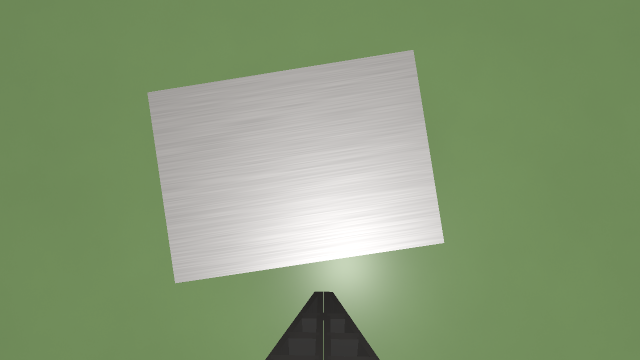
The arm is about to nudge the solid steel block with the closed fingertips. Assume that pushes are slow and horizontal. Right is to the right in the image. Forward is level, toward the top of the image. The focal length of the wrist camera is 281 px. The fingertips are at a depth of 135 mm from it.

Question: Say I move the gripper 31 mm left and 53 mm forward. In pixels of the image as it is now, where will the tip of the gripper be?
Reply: [259, 188]

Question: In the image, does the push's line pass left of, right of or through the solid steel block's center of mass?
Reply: Left of it

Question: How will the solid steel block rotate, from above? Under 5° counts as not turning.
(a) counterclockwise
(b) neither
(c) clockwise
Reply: c
